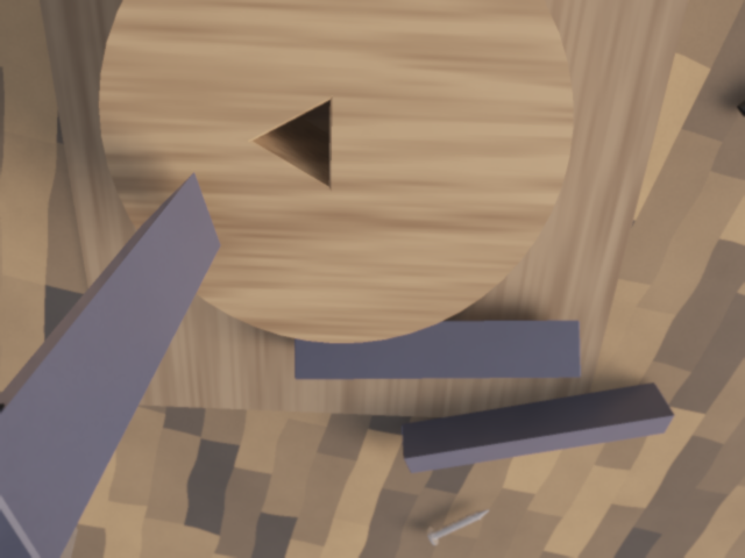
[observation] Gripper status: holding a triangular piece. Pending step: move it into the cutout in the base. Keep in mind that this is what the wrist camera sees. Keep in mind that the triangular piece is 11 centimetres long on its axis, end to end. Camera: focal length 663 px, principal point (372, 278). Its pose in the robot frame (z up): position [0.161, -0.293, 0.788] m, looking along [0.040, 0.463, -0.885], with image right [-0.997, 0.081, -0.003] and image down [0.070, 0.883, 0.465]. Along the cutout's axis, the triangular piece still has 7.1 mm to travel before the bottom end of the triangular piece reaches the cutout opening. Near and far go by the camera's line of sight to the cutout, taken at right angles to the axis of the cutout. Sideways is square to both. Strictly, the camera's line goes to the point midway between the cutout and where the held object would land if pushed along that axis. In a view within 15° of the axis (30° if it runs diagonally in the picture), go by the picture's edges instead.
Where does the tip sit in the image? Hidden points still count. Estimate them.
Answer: (186, 213)
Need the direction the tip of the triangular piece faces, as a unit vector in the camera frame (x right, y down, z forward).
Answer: [0.00, -0.45, 0.89]
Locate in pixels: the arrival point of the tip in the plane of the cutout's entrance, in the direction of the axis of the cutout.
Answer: (192, 204)
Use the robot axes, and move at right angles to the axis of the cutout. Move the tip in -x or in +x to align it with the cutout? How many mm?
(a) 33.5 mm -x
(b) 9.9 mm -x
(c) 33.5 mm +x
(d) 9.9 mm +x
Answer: a
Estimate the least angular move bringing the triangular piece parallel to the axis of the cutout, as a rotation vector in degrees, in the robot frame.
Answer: [-1, 0, 0]
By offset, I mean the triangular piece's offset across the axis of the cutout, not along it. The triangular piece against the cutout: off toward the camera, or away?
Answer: away
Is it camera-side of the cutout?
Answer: No.
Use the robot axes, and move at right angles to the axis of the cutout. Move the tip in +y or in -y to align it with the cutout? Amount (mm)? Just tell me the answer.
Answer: -y, 14.8 mm
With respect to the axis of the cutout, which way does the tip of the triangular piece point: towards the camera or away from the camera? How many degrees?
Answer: away, 1°
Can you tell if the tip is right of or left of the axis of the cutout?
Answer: left
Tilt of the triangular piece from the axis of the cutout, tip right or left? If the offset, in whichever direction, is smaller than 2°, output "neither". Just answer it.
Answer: neither
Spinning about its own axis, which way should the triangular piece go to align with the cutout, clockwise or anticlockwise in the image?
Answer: It should go clockwise.
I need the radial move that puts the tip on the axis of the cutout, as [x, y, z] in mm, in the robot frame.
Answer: [-33.5, -14.8, 0.0]
